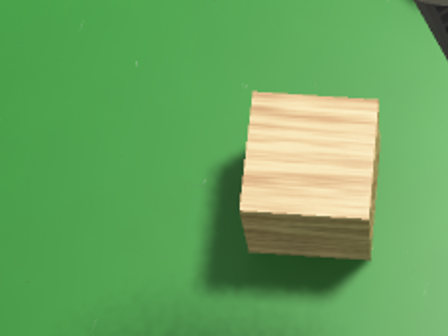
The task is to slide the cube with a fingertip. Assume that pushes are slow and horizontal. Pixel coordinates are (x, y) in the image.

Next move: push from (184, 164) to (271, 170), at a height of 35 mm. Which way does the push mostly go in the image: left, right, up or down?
right

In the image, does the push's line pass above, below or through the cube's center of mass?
Through it

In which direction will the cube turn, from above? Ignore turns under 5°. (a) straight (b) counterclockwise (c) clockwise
a
